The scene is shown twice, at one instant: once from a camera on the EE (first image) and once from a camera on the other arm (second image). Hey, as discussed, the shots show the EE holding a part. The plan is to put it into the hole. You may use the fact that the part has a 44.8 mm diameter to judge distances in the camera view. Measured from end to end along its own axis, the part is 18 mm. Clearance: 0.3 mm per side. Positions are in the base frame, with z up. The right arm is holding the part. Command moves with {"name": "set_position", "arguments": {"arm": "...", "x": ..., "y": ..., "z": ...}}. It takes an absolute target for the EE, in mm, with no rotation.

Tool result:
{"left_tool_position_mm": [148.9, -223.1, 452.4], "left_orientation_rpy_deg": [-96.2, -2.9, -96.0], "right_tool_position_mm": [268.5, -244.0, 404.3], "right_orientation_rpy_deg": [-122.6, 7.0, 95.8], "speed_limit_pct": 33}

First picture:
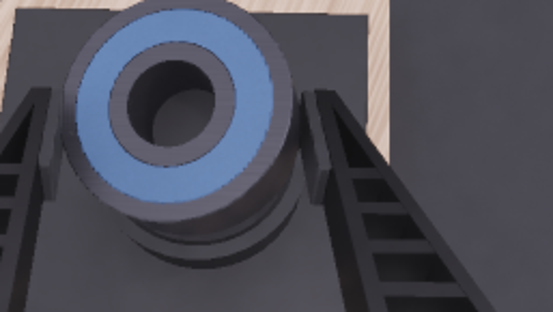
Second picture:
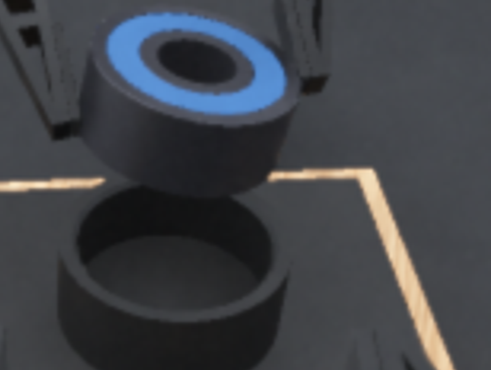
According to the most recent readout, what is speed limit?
33%

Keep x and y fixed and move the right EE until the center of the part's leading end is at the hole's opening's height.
{"name": "set_position", "arguments": {"arm": "right", "x": 268.5, "y": -244.0, "z": 376.8}}
